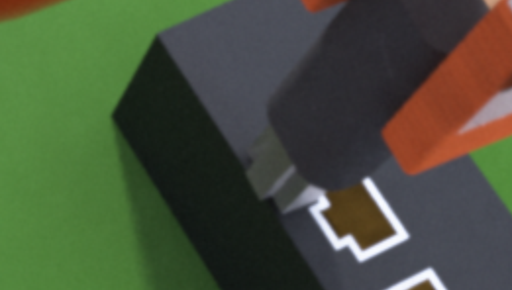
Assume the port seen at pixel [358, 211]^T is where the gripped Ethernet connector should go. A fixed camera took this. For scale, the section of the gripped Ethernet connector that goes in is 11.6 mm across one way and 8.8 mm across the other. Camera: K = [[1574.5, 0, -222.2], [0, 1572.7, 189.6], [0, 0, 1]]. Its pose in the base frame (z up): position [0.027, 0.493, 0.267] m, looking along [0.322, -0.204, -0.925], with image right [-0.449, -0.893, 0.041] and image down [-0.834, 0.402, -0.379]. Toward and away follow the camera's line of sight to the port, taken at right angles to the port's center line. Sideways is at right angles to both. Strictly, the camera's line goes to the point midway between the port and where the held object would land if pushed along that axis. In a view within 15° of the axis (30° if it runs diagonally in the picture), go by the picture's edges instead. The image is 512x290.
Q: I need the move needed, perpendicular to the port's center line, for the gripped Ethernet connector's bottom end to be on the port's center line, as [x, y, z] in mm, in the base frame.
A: [-10.4, -7.8, 0.0]

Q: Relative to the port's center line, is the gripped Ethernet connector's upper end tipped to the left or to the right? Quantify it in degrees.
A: right, 1.0 degrees

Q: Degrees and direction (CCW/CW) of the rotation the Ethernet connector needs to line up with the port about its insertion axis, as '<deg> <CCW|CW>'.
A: 4.5 CCW

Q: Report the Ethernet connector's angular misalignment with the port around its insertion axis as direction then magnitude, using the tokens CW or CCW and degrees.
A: CW 4.5

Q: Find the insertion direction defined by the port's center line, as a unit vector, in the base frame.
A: [0.00, 0.00, -1.00]

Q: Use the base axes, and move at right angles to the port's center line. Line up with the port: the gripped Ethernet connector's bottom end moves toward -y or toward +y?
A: -y

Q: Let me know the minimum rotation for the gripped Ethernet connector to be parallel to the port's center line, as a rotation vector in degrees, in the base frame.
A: [-2, 0, 0]

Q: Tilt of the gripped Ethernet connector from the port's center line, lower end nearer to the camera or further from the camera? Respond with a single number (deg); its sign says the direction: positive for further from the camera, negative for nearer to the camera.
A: -2.2

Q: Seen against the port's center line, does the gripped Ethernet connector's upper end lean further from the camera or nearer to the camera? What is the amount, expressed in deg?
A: further, 2.2 degrees

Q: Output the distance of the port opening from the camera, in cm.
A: 26.4 cm

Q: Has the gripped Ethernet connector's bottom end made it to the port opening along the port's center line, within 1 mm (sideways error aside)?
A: yes

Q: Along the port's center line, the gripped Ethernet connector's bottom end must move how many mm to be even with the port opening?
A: 0.3 mm

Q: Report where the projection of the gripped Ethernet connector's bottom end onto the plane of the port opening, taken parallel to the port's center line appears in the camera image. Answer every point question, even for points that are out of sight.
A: (280, 176)
